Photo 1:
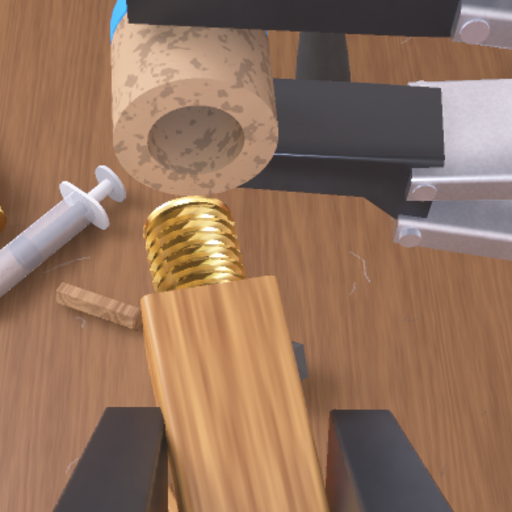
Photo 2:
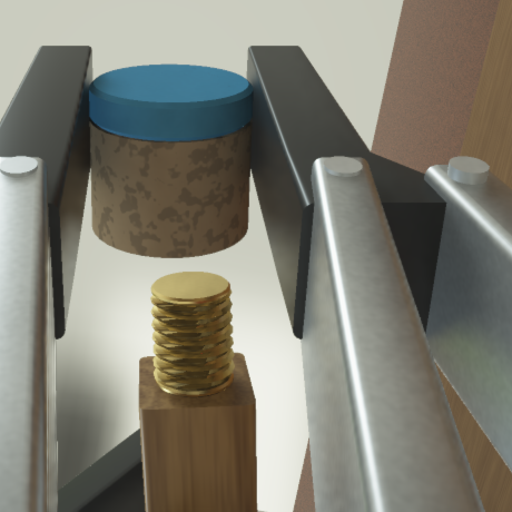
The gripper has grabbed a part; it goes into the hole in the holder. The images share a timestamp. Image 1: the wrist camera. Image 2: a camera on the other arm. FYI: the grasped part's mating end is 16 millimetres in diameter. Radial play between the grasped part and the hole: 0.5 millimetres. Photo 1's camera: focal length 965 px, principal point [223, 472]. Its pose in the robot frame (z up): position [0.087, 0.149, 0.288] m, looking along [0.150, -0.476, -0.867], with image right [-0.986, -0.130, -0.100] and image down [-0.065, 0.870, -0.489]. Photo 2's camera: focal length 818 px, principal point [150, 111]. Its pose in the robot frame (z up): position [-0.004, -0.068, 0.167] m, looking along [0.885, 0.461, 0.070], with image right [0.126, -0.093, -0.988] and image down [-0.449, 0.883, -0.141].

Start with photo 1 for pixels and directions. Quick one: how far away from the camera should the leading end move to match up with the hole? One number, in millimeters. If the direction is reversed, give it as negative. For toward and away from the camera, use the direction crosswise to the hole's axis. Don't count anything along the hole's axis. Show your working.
Photo 1: leading end at [187, 222], hole at [196, 141]
Photo 2: leading end at [190, 284], hole at [169, 222]
Let g be the gap along the axis, d the offset away from photo 1's camera, and s the offset to the right in photo 1
s ≈ -2.4 mm
In photo 1 it looks 13.0 mm out along the axis: 0.74 g + 0.67 d + 0.01 s = 13.0
In photo 2 it looks 4.1 mm across the axis (right is positive): 1.0 d = 4.1
Solving: g = 13.9 mm, d = 4.1 mm
Answer: -4.1
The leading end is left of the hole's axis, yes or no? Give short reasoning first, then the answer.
Leading end at [187, 222], hole at [196, 141]
Gap along the axis ≈ 13.9 mm
Pushed straight in, it lands at [183, 158]
Its miss has a component of 13.8 px left
Scale that way ≈ 5.68 px/mm
Offset = 13.8 / 5.68 = 2.4 mm
Answer: yes
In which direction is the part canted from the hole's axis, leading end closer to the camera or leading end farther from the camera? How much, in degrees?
closer, 3 deg
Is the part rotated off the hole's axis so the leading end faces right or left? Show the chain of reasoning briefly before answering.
Leading end at [187, 222]
50 mm back along its center line: [245, 490]
If it were straight, that would be at [203, 490]
The difference has a component of 42.6 px right
At about 6.52 px/mm, that's 42.6 / 6.52 = 6.5 mm
Its rear end leans asin(6.5 / 50) = 7° that way, so its leading end points left
Answer: left
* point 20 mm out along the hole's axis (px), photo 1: [202, 236]
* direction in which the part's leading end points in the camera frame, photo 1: [-0.19, -0.92, 0.34]
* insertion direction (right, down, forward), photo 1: [-0.06, -0.92, 0.39]
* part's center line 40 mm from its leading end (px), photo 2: [198, 475]
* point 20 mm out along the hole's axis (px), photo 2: [169, 319]
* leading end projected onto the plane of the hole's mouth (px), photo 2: [191, 217]
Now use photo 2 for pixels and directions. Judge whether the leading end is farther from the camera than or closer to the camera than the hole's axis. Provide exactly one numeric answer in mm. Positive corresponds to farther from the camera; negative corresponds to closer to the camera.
2.5
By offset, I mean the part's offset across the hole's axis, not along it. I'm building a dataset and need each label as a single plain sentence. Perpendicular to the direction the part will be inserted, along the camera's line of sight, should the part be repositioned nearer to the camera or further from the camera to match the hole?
It should be repositioned nearer to the camera.
